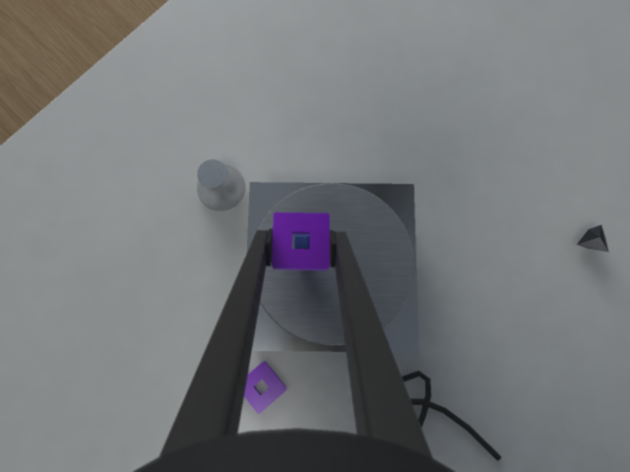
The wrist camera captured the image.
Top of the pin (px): [302, 242]
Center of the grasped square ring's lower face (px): [301, 242]
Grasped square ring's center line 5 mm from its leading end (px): [301, 240]
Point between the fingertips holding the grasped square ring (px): [301, 240]
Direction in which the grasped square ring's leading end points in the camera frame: [-0.03, 0.20, 0.98]

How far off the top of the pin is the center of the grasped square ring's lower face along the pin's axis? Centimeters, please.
Can't tell exactly when looking along the axis: roughly 0.00 to 2.00 cm. A look from the side would settle it.
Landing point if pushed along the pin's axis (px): [301, 245]
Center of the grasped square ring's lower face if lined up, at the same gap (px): [301, 239]
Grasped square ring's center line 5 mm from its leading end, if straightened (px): [300, 240]

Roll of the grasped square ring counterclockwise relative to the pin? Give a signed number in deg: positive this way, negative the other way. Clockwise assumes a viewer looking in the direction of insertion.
0

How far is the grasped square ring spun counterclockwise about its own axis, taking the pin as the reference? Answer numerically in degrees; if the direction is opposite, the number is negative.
0

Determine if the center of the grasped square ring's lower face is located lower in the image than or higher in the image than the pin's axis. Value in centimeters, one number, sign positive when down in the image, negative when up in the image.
0.15

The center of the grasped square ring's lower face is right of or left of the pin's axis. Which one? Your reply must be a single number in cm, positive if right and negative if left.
-0.02
